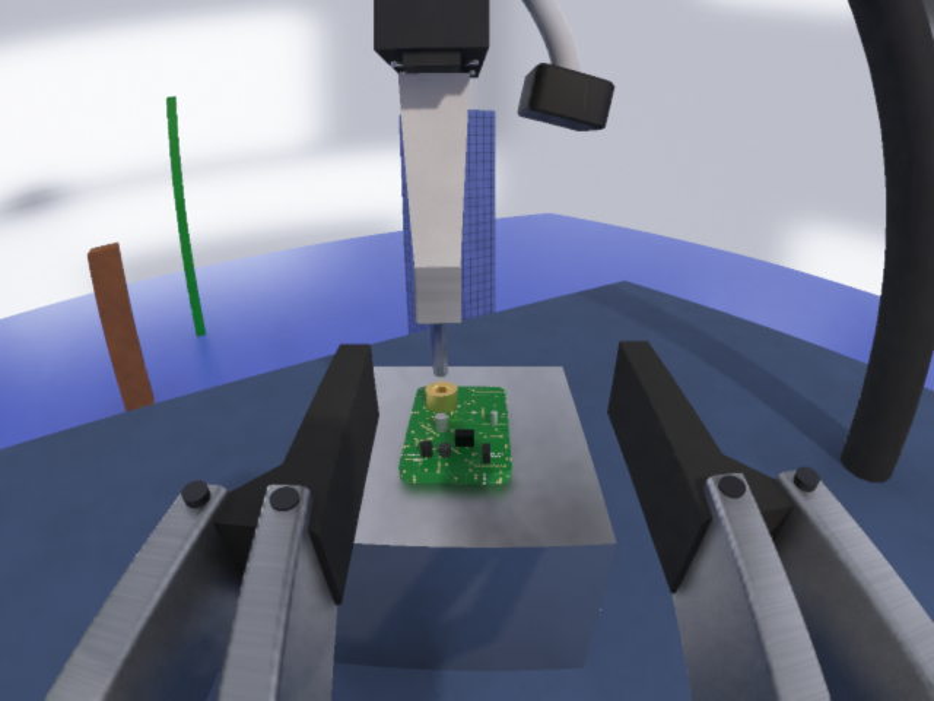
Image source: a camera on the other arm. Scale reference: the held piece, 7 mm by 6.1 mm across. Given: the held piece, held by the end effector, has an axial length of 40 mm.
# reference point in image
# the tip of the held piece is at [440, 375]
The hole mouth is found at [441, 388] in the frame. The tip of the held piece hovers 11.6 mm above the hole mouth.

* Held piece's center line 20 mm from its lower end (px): [438, 335]
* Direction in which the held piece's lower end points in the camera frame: [0.04, 0.92, 0.38]
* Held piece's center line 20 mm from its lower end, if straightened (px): [439, 335]
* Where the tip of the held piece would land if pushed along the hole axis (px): [441, 396]
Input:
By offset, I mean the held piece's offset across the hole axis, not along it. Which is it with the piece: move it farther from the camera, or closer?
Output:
Move it farther from the camera, 8.3 mm.
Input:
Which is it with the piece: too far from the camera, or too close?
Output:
Too close to the camera, 8.3 mm.
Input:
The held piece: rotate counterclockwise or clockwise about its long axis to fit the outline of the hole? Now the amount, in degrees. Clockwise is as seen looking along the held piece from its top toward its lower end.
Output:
Unclear from this view: probably between 43 deg clockwise and 3 deg counterclockwise. I'd look again from closer, or from another side.
